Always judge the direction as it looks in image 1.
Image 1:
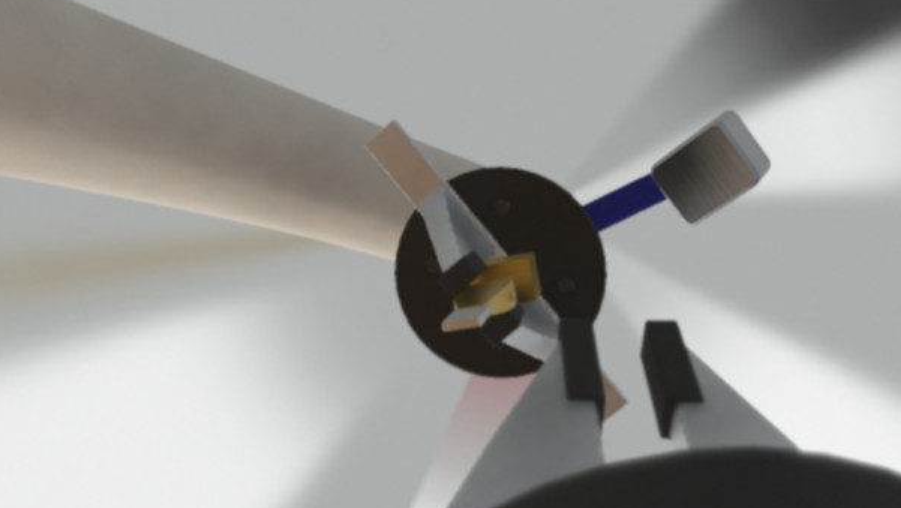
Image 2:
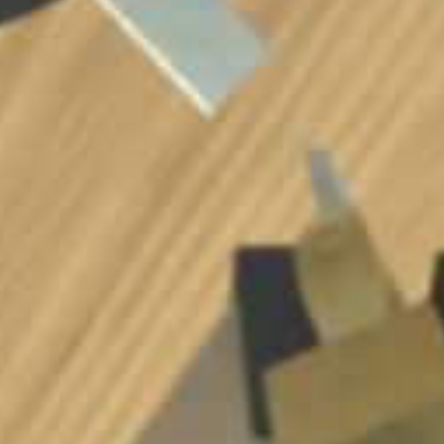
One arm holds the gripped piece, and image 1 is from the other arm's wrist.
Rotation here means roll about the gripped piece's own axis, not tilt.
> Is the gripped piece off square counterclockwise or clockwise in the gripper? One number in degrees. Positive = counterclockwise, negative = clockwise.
-29

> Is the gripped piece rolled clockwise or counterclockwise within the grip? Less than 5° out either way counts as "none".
clockwise

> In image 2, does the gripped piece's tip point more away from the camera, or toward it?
away
